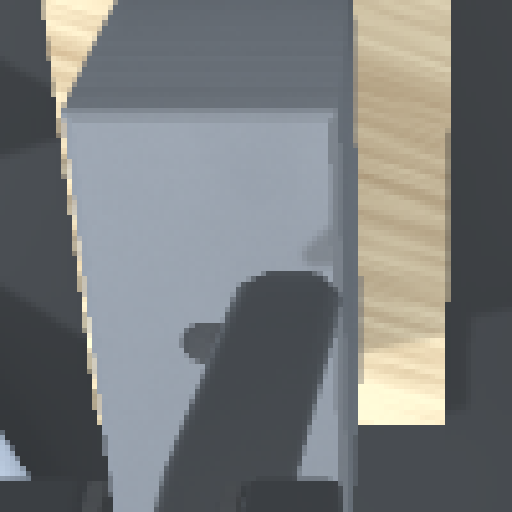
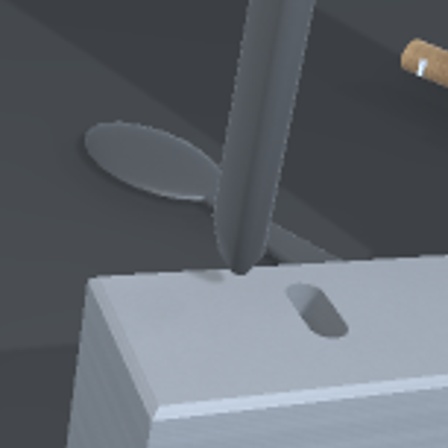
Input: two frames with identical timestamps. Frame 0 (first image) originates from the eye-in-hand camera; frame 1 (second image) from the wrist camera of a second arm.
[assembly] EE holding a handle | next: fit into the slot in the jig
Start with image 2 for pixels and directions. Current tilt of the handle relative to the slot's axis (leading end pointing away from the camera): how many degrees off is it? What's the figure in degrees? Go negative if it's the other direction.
5
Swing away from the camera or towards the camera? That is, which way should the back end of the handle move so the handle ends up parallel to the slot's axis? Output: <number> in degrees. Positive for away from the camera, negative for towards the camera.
5
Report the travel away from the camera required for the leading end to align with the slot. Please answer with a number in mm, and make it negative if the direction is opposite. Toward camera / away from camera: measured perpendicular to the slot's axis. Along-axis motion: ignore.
-1.5
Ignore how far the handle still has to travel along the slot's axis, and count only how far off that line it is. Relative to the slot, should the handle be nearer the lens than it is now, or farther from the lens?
Nearer
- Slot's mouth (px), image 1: [237, 343]
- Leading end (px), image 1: [294, 282]
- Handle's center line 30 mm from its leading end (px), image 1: [244, 432]
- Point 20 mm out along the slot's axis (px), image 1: [219, 445]
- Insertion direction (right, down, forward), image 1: [0.00, -0.56, 0.83]
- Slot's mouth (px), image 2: [316, 309]
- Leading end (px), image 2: [233, 259]
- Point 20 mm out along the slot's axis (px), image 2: [348, 167]
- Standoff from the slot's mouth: 3.8 mm
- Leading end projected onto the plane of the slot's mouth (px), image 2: [228, 285]
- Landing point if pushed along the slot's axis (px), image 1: [296, 265]
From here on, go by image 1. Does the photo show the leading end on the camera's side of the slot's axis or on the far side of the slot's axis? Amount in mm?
Camera's side, 10.4 mm
